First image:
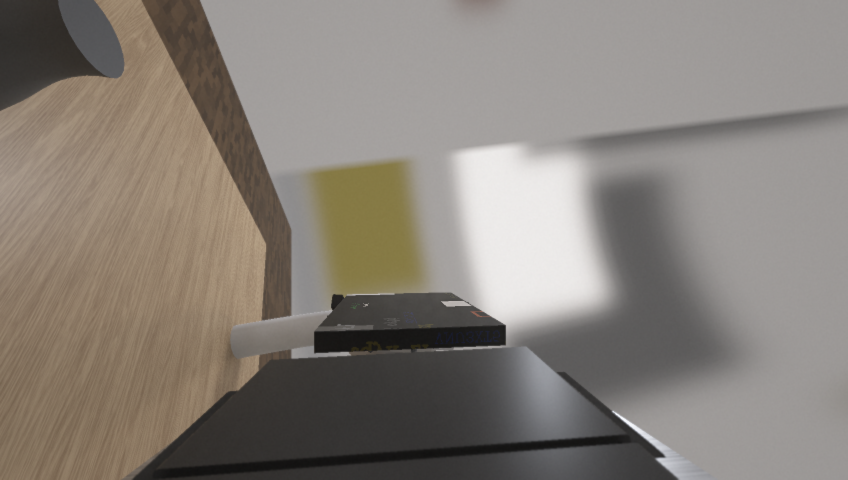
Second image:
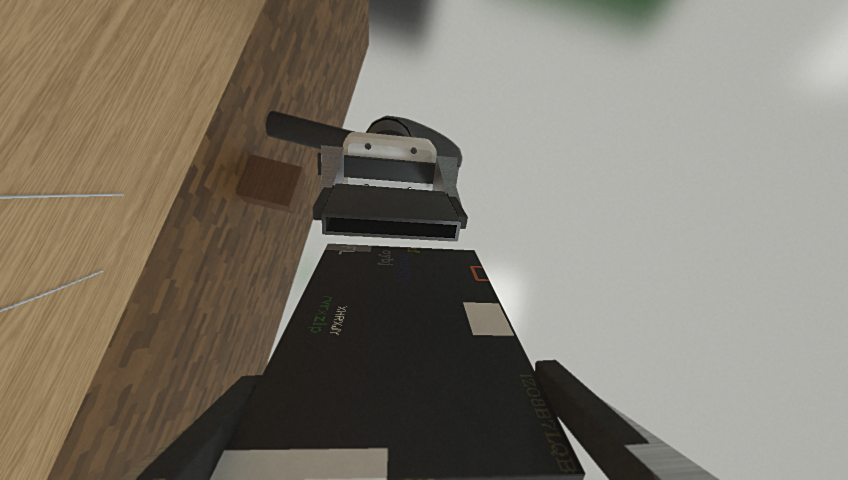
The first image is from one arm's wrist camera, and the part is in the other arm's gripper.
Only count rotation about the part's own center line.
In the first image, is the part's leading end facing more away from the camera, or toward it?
toward
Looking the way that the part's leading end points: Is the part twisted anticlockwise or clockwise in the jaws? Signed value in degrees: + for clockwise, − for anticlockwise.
4.4
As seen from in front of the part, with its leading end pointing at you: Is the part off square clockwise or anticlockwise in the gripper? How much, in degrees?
4.4 degrees anticlockwise
